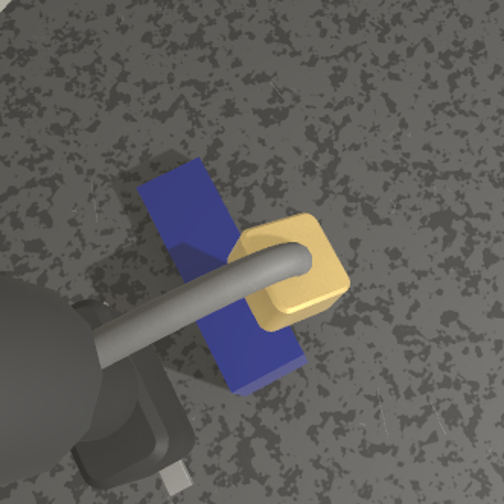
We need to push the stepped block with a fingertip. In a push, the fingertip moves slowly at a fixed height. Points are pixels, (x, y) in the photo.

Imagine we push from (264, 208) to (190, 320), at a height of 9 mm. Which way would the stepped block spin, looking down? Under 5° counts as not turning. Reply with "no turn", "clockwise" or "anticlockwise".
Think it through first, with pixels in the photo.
In the photo, it goes mostly down.
The center of mass is at (233, 300). Projected to the push's height, it's at (236, 303).
The push's line passes left of the center of mass.
Pushing down, left of the center of mass, turns it counterclockwise.
Answer: anticlockwise
